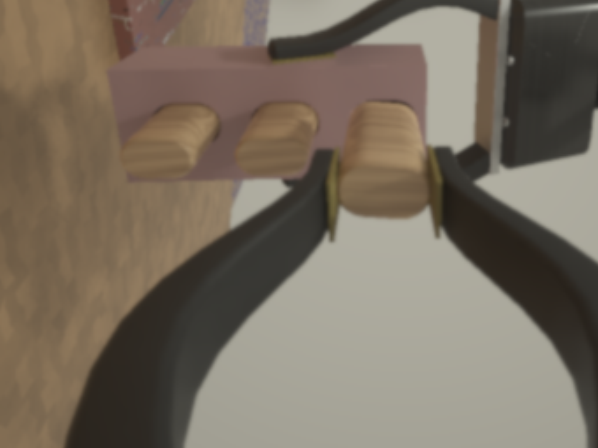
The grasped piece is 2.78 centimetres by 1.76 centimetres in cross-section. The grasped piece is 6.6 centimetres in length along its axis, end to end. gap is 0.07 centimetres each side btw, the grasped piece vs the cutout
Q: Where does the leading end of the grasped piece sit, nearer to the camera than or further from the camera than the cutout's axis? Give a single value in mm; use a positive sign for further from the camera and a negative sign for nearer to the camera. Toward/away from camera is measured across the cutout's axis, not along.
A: -8

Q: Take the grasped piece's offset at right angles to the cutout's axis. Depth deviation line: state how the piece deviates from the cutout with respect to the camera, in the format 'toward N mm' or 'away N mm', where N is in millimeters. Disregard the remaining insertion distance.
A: toward 8 mm

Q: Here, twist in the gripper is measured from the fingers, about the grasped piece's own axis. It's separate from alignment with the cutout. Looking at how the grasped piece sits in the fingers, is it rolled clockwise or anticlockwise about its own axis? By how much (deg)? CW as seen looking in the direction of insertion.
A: Clockwise, 6 deg

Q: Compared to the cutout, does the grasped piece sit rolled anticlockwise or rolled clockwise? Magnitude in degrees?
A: Clockwise, 6 deg

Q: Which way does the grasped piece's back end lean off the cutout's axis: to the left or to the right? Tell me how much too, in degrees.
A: 0 deg

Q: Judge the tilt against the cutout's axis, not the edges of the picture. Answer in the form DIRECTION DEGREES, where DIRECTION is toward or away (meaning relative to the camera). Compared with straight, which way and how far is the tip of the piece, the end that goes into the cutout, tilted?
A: away 6
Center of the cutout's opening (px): (383, 120)
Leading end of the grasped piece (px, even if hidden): (383, 122)
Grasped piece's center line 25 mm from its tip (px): (383, 143)
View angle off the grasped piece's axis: 17 deg
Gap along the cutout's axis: 20 mm
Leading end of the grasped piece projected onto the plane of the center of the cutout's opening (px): (383, 104)
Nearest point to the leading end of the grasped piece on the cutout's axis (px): (383, 139)
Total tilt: 6 deg
